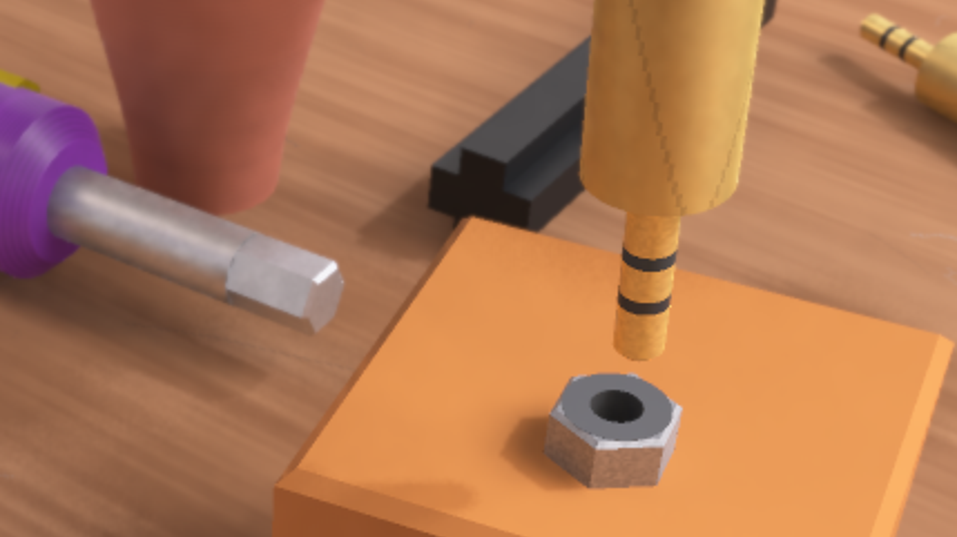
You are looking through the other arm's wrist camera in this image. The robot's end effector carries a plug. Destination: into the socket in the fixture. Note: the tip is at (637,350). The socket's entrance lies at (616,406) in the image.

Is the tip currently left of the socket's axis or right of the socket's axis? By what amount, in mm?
Right, 0.8 mm
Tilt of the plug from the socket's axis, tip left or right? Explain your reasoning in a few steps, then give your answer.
Tip at (637,350)
20 mm back along its center line: (667,91)
If it were straight, that would be at (684,91)
The difference has a component of 16.4 px left
At about 16.38 px/mm, that's 16.4 / 16.38 = 1.0 mm
Its tail end leans asin(1.0 / 20) = 3° that way, so its tip points right
Final answer: Right
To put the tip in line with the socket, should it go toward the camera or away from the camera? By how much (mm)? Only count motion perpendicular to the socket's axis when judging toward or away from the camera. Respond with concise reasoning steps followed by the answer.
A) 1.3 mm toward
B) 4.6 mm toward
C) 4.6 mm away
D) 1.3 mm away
Tip at (637,350), socket at (616,406)
Gap along the axis ≈ 8.4 mm
Pushed straight in, it lands at (620,446)
Its miss has a component of 38.4 px toward the camera
Scale that way ≈ 8.41 px/mm
Offset = 38.4 / 8.41 = 4.6 mm
Final answer: C
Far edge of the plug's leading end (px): (639,340)
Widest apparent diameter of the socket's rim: 55 px
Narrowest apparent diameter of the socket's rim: 32 px
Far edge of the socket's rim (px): (619,390)
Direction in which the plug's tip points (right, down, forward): [0.05, 0.76, 0.65]
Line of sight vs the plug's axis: 54°
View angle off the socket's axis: 53°
